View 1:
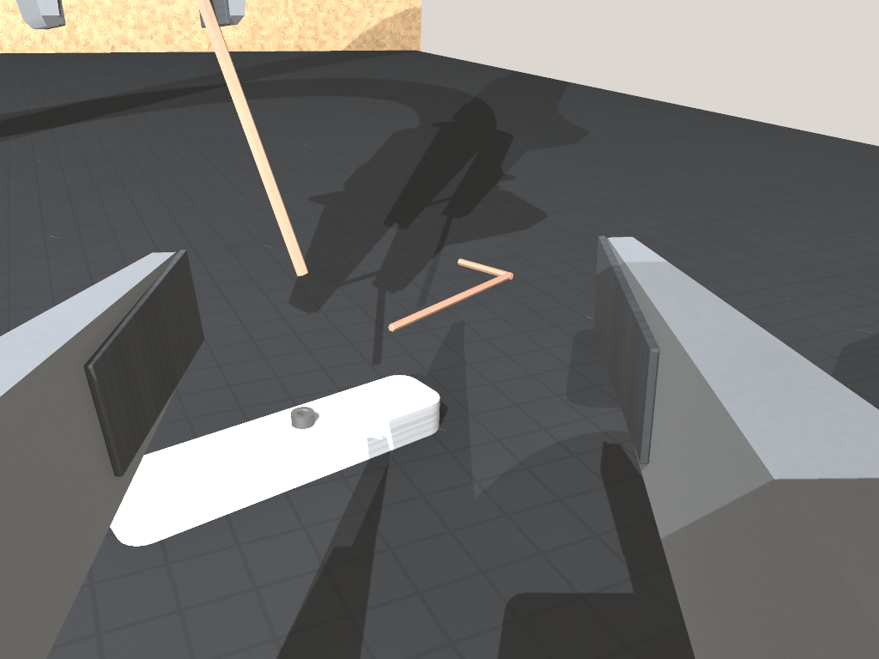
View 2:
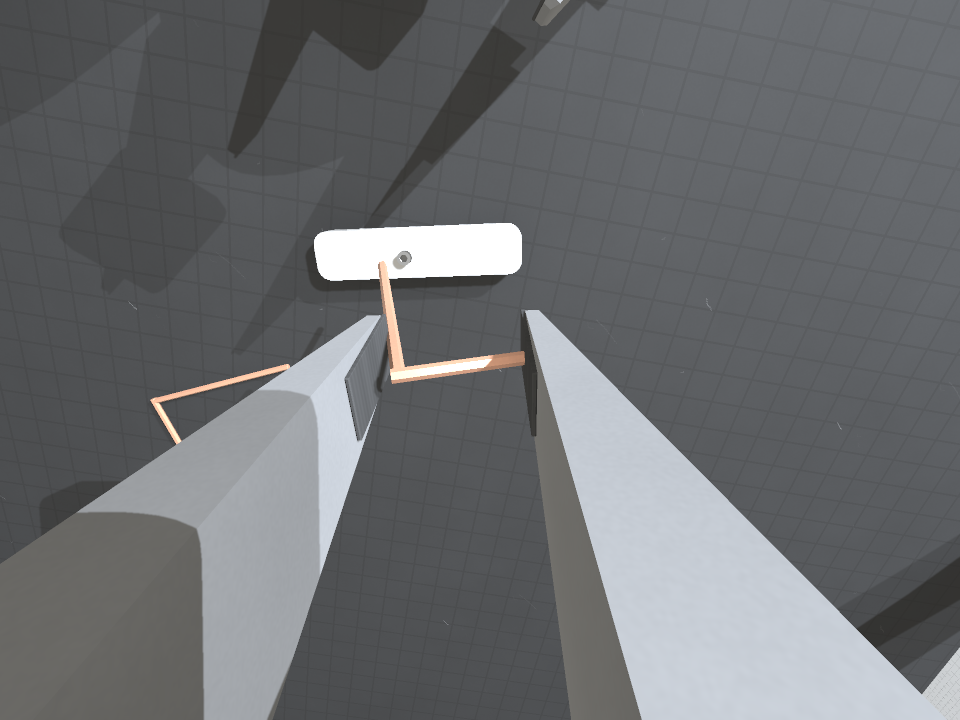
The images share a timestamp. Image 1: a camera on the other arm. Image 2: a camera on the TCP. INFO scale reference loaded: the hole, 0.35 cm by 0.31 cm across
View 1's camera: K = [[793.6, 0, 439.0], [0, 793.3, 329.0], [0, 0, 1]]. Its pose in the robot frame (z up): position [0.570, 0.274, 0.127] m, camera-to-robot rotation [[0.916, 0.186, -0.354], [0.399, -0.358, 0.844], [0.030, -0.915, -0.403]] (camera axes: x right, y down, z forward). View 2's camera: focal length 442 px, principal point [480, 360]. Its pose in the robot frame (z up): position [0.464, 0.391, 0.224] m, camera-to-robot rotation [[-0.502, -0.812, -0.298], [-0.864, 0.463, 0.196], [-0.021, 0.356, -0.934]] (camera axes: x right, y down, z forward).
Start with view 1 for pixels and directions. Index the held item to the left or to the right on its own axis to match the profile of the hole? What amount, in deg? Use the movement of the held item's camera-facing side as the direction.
Can't tell exactly from this view: somewhere between 30° left and 5° right. I'd look again from closer, or from another side.
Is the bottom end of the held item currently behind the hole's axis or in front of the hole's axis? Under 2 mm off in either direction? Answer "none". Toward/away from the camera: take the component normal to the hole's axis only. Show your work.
View 1: tip at [302, 273], hole at [302, 412]
View 2: tip at [382, 264], hole at [403, 258]
Let g be the gap along the axis, d the offset away from view 1's camera, and s the offset to the right in view 1
s ≈ 1.7 mm
In view 1 it looks 35.6 mm out along the axis: 0.87 g + 0.49 d = 35.6
In view 2 it looks 7.8 mm out along the axis: 0.23 g + 0.86 d + 0.45 s = 7.8
Solving: g = 42.8 mm, d = -3.3 mm
So: In front
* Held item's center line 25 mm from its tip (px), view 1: [269, 182]
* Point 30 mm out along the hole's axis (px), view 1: [298, 314]
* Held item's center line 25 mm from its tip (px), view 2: [385, 286]
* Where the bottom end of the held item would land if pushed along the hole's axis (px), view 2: [403, 250]
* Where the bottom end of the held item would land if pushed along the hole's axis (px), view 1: [308, 417]
